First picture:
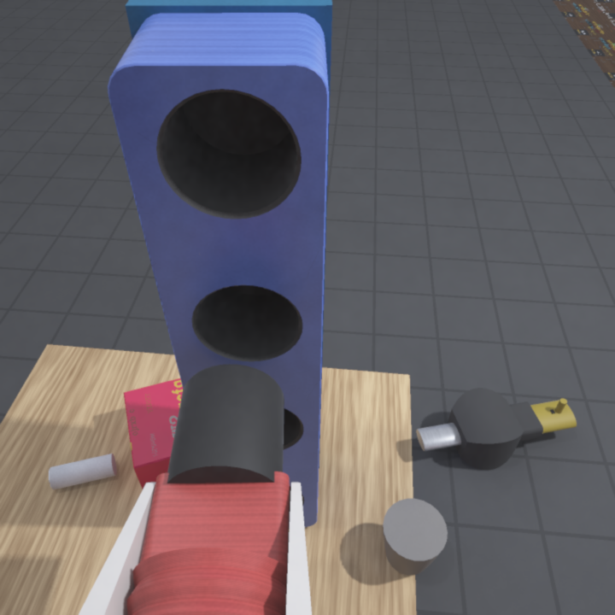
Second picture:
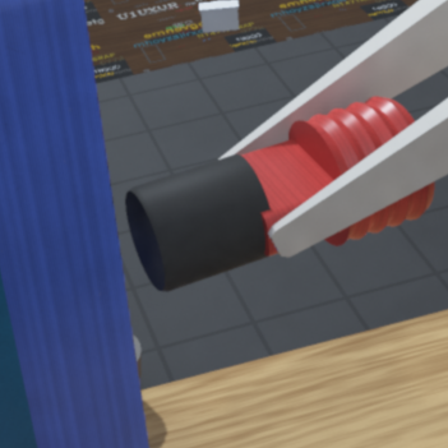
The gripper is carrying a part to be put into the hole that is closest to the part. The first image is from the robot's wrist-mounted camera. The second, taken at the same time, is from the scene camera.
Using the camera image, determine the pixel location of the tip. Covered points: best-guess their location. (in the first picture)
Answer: x=233, y=395
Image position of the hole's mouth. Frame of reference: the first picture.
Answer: x=247, y=325
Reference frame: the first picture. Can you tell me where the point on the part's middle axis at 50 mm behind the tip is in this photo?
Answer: x=216, y=565
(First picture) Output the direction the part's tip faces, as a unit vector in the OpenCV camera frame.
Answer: [-0.01, -0.69, 0.72]
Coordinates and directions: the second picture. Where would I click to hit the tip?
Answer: x=144, y=240
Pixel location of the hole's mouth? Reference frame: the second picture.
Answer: x=89, y=193
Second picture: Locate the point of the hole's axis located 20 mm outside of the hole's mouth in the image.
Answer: x=158, y=172
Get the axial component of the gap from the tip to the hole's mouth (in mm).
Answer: 12.1 mm
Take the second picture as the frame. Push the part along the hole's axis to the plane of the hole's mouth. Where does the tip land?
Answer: x=103, y=254
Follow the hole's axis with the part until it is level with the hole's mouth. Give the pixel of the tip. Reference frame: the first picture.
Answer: x=237, y=364
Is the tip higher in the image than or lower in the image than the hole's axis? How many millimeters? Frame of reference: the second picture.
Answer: Lower, 16.8 mm
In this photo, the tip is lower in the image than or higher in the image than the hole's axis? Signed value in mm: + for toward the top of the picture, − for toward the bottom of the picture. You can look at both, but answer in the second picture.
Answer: -16.8
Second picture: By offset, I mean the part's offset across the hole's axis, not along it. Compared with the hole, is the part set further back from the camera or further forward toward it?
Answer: Further back
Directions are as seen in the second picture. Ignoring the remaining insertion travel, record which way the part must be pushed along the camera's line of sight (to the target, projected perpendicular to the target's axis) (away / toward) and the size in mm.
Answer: Toward, 6.6 mm
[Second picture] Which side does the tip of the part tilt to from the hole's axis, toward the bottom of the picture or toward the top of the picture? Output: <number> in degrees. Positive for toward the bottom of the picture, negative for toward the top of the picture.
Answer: 1
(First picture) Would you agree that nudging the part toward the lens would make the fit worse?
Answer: No
